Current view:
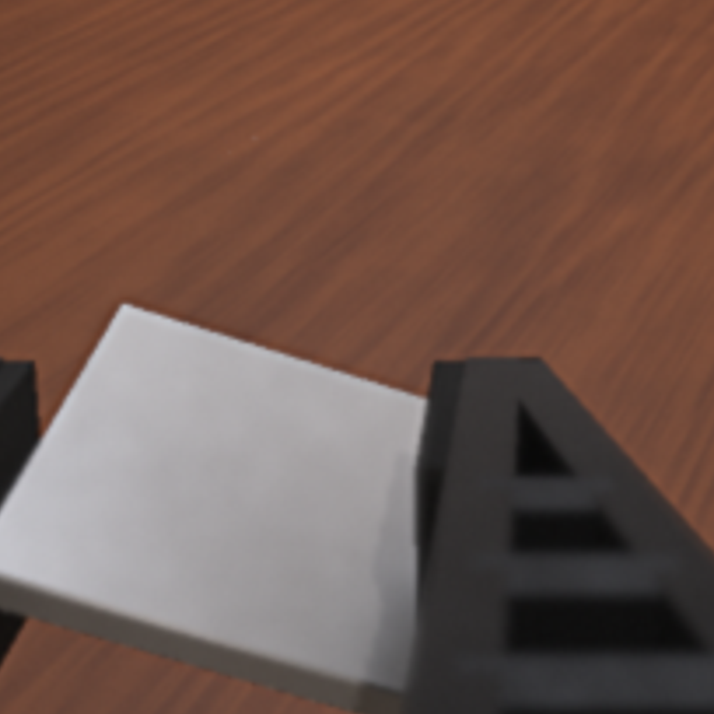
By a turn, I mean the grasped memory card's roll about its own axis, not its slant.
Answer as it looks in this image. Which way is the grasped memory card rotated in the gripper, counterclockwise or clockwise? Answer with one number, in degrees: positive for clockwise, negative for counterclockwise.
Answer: 19
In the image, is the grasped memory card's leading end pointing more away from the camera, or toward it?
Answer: Away
